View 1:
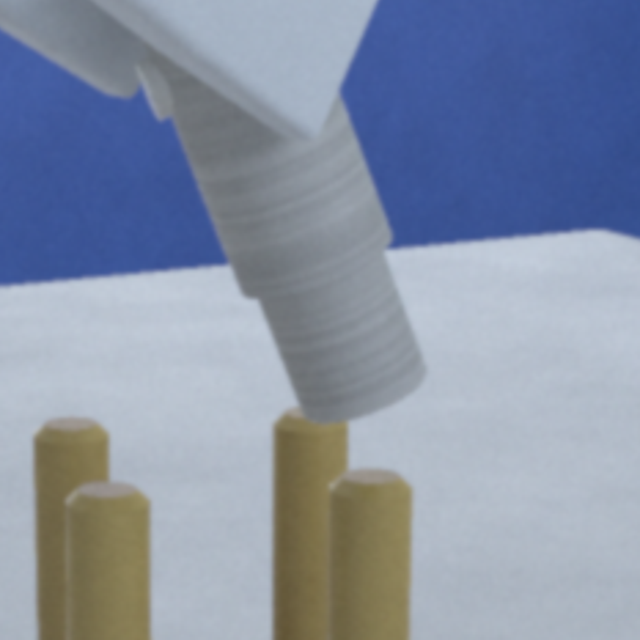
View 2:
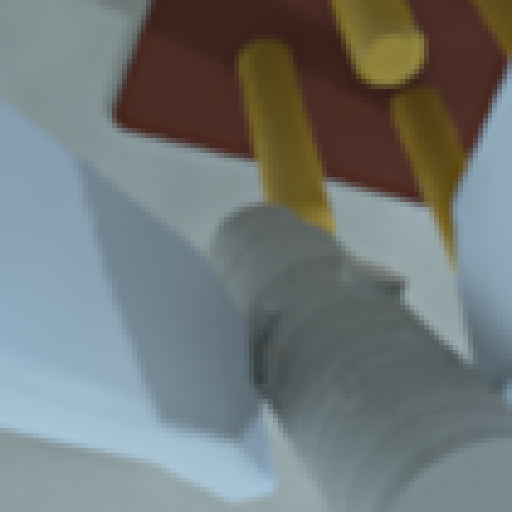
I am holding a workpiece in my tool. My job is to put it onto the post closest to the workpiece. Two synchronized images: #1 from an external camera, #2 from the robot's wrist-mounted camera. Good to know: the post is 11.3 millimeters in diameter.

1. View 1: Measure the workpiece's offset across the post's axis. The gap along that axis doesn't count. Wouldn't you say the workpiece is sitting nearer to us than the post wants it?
Yes
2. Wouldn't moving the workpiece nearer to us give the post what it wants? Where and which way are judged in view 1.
No
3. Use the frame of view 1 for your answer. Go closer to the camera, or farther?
Farther.
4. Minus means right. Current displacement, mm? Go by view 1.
0.9 mm
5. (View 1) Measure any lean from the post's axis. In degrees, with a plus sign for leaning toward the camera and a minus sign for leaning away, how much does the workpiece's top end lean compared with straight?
+7°
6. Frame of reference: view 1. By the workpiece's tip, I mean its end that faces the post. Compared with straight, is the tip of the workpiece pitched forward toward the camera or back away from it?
The tip is pitched back away from the camera.
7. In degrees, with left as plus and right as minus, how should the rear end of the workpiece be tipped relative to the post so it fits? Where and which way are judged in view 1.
-20°
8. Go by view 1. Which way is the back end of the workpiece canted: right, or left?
It's canted left.
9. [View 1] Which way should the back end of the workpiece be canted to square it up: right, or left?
It should be canted right.
